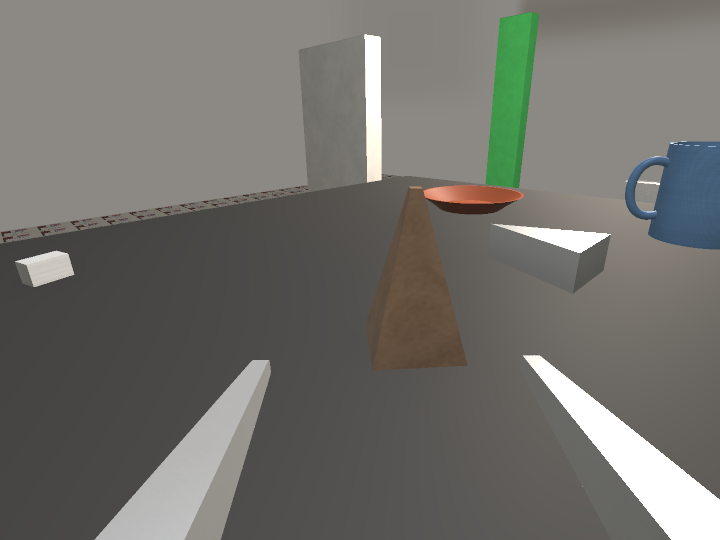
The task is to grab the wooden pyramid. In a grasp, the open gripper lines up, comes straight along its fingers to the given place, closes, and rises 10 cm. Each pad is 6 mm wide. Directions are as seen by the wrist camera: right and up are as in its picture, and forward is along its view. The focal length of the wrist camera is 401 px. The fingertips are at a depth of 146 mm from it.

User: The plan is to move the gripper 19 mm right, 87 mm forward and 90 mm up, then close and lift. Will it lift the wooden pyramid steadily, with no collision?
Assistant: No.

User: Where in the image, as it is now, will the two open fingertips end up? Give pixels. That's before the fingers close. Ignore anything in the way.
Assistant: [335, 174] and [492, 170]

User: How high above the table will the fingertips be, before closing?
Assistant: 116 mm
